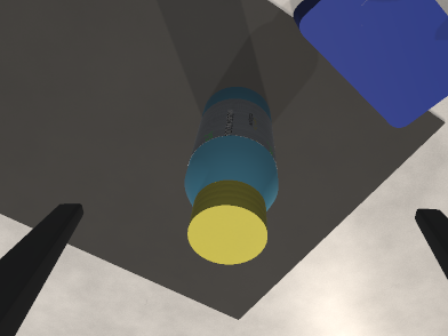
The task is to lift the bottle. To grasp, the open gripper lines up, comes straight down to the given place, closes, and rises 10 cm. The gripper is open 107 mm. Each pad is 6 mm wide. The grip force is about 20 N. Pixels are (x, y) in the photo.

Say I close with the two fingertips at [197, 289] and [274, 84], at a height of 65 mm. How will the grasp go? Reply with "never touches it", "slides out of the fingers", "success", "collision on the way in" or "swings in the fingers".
success
